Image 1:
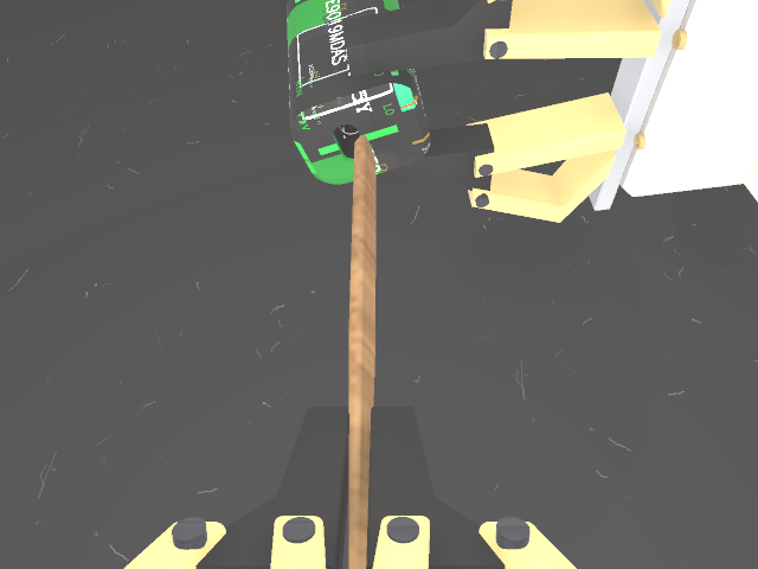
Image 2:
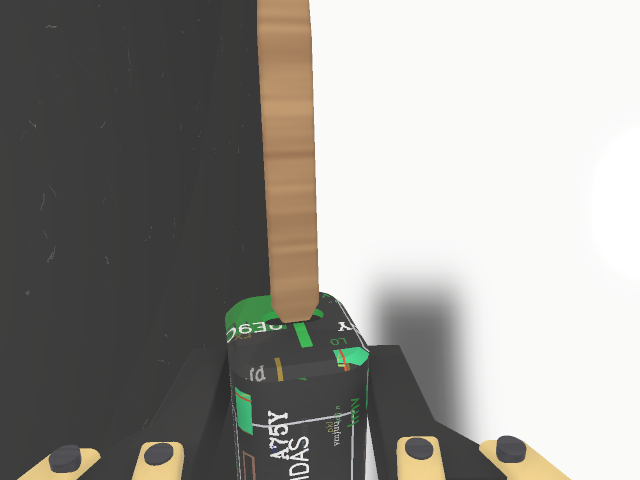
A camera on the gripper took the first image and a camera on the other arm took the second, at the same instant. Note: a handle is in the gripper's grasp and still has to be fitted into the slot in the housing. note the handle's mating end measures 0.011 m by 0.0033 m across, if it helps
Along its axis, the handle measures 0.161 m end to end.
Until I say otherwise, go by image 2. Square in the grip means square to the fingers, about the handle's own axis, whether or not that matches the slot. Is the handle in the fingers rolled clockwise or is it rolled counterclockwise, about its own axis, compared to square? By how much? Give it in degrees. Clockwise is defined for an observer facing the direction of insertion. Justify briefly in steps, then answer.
Across its leading end, its midline runs from [281, 321] to [310, 318]
Square in the fingers, that would run from [281, 319] to [310, 319]
So it's rolled about 18° counterclockwise
So: 18° counterclockwise

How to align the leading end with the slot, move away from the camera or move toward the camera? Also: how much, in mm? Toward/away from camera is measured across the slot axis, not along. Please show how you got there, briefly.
Image 2: leading end at [296, 319], slot at [293, 316]
Image 1: leading end at [365, 143], slot at [350, 144]
Let g be the gap along the axis, d the offset away from image 2's camera, and s the offset to the right in image 2
s ≈ 0.7 mm
In image 2 it looks -0.8 mm out along the axis: 0.88 g + 0.48 d = -0.8
In image 1 it looks 4.2 mm across the axis (right is positive): -1.0 d - 0.08 s = 4.2
Solving: g = 1.4 mm, d = -4.3 mm
So: 4.3 mm away

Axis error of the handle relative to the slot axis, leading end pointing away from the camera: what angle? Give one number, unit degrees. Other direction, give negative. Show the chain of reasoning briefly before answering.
If it were straight, the handle would be seen about 61° from end-on
It's seen about 68° from end-on
Its tail end leans 68 - 61 = 7° away from the camera, so its leading end points toward the camera
So: -7

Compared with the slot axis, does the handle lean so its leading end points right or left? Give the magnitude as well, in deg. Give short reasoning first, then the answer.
Leading end at [296, 319]
50 mm back along its center line: [286, 90]
If it were straight, that would be at [290, 90]
The difference has a component of 3.6 px left
At about 5.04 px/mm, that's 3.6 / 5.04 = 0.7 mm
Its tail end leans asin(0.7 / 50) = 1° that way, so its leading end points right
So: 1° right
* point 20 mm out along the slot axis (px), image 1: [356, 197]
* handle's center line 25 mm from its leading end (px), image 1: [364, 214]
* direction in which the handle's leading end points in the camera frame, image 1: [0.00, -0.84, 0.54]
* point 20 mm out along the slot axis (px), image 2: [291, 236]
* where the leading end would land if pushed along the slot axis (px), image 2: [296, 325]
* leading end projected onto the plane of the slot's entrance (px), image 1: [365, 140]
